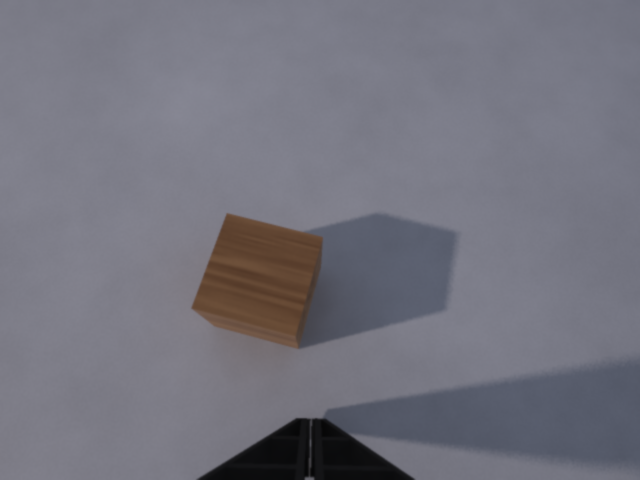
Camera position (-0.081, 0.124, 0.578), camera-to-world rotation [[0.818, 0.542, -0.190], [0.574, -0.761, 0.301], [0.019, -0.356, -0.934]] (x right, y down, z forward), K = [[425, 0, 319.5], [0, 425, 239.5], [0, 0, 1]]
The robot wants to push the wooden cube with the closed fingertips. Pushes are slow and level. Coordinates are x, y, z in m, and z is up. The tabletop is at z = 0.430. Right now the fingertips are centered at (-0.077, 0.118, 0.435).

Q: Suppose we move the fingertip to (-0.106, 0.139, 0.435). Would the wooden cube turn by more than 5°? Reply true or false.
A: true
